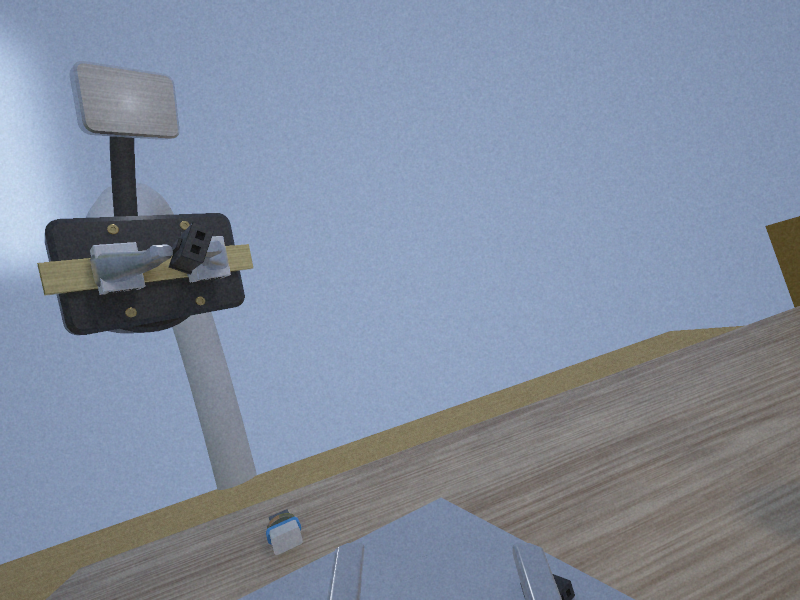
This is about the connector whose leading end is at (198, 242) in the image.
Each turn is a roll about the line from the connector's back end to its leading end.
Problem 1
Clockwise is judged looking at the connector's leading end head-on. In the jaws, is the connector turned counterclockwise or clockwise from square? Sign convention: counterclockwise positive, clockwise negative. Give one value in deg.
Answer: -28
